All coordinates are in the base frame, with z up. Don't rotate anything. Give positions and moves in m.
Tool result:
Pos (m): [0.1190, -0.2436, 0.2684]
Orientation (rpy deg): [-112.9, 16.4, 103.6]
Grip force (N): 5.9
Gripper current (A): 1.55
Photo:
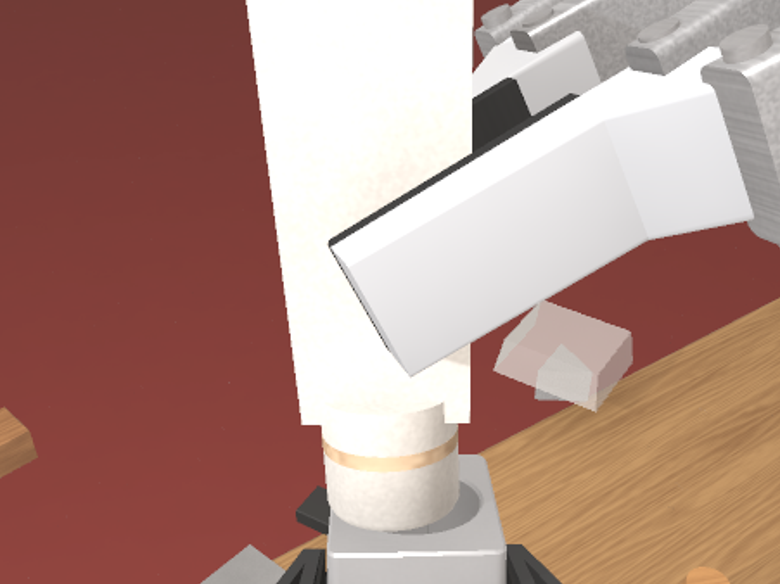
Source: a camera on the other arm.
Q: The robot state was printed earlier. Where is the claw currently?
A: [0.1190, -0.2436, 0.2684]
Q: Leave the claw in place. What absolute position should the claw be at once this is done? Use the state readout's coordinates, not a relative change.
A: [0.1190, -0.2436, 0.2684]
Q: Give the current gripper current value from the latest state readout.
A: 1.55 A
